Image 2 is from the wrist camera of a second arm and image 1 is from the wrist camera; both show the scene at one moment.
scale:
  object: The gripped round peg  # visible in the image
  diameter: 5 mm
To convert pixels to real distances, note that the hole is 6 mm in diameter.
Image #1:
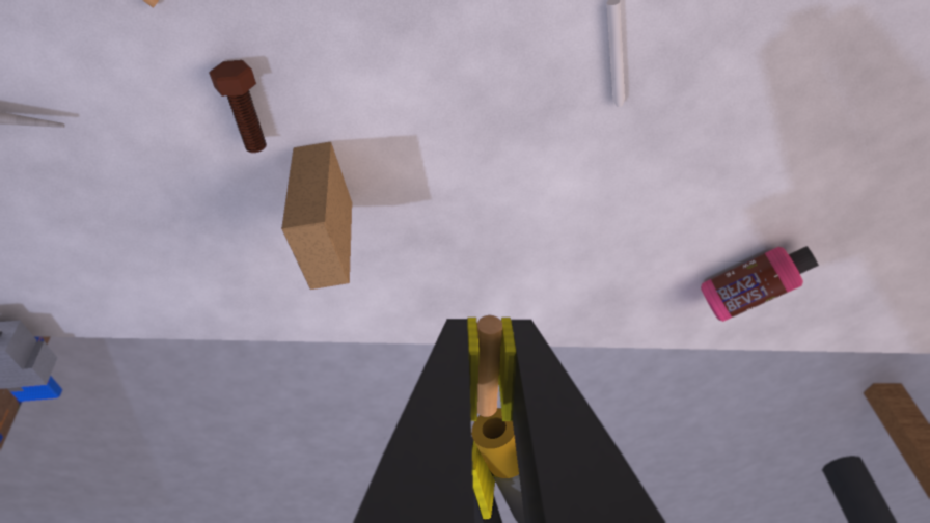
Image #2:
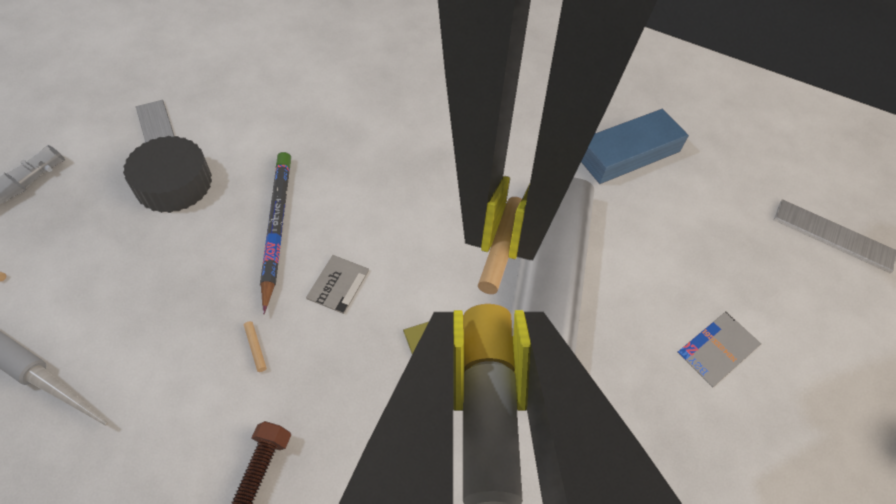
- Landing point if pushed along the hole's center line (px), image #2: (488,317)
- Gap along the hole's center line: 8 mm
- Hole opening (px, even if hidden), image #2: (487,317)
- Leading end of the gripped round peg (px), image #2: (487,288)
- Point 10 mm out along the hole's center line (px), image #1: (482,403)

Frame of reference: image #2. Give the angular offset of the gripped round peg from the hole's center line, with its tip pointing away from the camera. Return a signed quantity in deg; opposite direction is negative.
+0.6
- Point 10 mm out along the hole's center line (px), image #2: (486,282)
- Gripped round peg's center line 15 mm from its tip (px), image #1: (487,367)
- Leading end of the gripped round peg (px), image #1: (486,407)
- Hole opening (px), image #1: (494,427)

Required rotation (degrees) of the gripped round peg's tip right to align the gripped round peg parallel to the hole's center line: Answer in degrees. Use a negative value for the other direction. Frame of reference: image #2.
+17.0
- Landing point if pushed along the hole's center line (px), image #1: (495,427)
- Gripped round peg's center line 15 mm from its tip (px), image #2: (503,241)

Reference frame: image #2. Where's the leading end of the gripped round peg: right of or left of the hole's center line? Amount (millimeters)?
0 mm

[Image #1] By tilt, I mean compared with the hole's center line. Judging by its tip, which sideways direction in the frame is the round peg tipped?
Left
